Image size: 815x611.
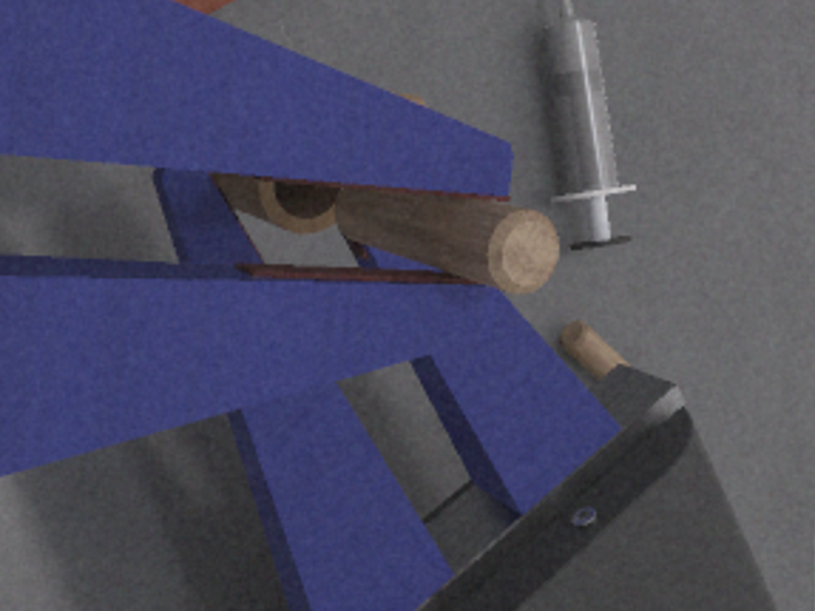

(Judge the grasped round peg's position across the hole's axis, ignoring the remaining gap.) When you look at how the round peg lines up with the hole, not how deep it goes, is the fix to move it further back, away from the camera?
No

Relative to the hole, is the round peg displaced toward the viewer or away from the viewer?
Away from the viewer

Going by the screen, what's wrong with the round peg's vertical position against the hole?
It's low

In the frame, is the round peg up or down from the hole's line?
It's down from the line in the frame.

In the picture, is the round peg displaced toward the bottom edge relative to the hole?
Yes
